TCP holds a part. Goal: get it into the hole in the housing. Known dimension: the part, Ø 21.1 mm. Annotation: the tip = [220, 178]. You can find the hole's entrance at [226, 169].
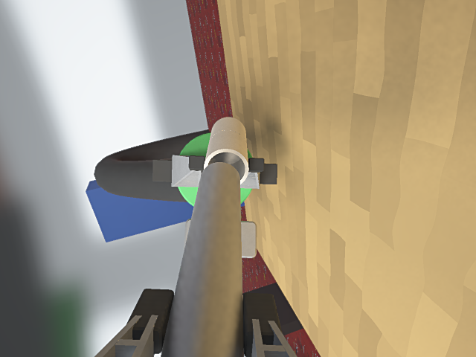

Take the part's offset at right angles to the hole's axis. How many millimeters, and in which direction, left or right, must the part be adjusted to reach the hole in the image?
2.7 mm, right
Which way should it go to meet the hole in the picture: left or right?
Right
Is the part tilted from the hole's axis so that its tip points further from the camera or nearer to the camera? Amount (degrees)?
0.0°
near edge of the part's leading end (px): [221, 163]
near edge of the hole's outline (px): [227, 152]
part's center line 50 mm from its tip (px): [214, 240]
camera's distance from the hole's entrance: 16.7 cm
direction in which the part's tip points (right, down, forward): [0.01, -0.50, 0.87]
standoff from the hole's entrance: 10.8 mm
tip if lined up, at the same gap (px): [225, 178]
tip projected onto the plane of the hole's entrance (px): [221, 169]
